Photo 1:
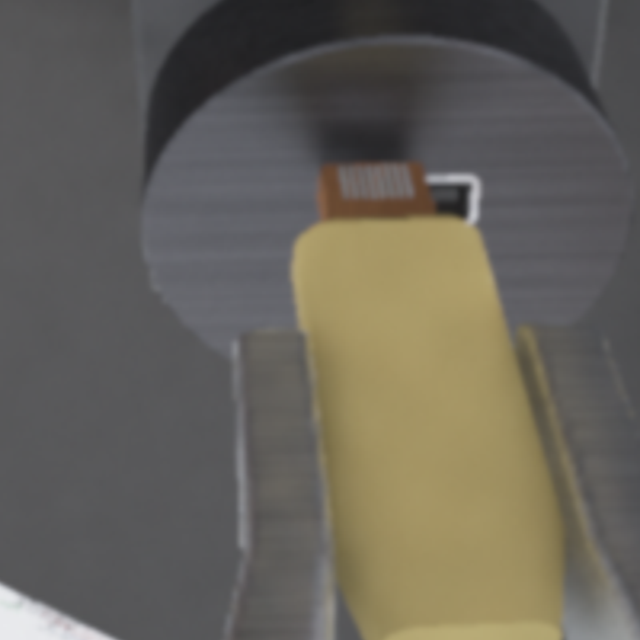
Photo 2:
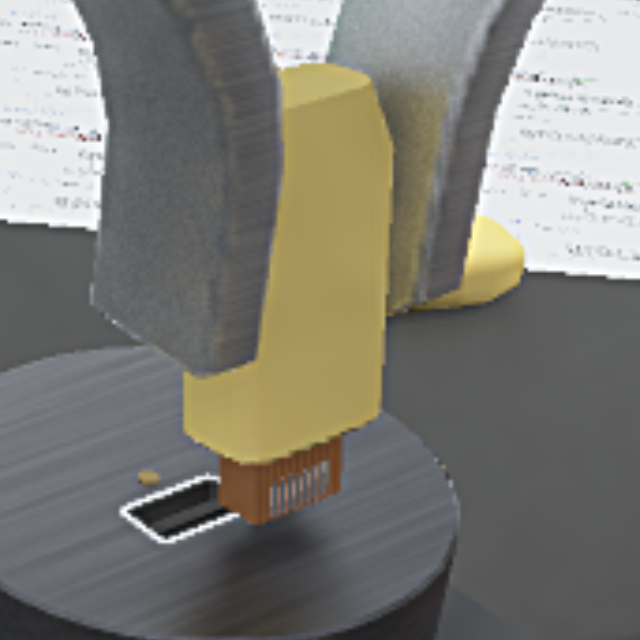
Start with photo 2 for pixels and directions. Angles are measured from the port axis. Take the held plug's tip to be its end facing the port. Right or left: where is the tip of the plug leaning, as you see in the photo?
right
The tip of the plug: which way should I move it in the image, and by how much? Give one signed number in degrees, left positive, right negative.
6°
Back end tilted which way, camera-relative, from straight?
Away from the camera.
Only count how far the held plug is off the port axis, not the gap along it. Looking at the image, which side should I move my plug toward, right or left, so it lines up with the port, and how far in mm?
Left, 8 mm
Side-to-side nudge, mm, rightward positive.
-8 mm
